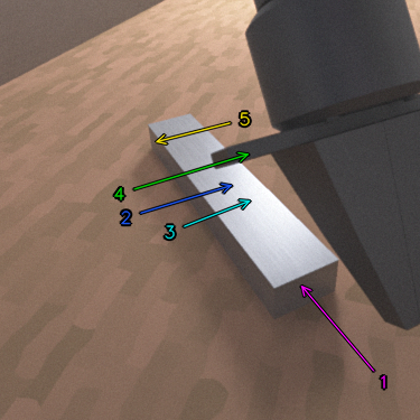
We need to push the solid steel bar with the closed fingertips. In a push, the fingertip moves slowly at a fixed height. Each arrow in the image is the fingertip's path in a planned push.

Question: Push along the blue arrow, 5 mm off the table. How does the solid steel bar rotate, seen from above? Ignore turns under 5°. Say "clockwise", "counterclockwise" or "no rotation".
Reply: clockwise
